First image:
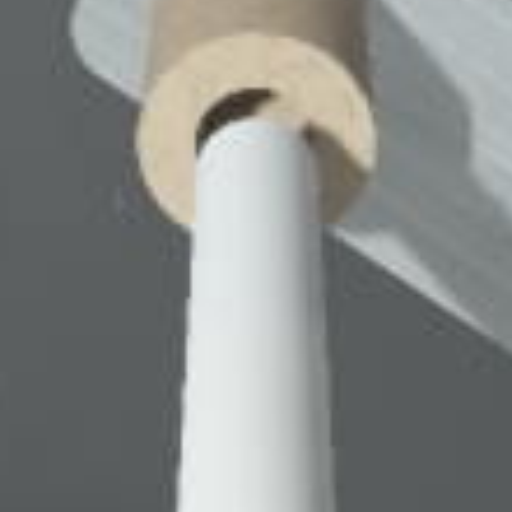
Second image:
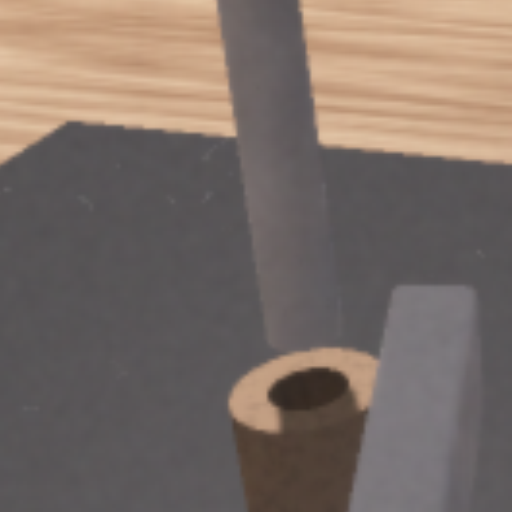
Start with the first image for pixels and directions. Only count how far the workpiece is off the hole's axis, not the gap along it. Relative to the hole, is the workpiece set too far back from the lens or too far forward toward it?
Too far forward toward the lens, 1 mm.
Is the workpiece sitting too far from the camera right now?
No
